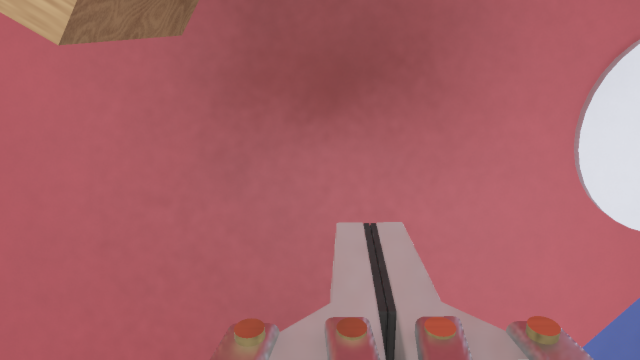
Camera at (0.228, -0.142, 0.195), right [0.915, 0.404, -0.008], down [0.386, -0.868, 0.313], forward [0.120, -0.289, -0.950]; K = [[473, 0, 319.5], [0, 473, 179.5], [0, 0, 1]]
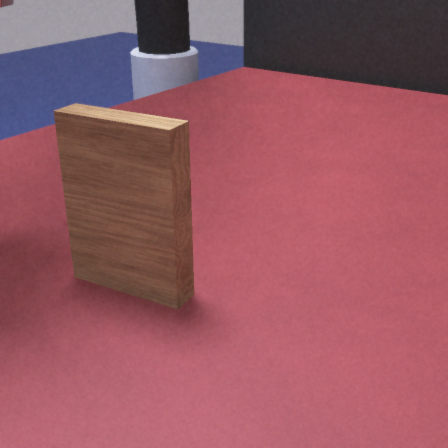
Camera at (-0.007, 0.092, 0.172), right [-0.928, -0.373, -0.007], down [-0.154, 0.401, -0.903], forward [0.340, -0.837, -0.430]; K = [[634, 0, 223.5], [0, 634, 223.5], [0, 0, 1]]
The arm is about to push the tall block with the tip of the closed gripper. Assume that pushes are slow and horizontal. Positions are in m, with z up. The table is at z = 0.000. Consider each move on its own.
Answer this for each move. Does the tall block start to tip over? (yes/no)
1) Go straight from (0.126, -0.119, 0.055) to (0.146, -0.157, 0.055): yes
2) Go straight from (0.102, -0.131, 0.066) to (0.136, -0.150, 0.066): yes
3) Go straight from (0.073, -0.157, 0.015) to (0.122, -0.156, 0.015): no
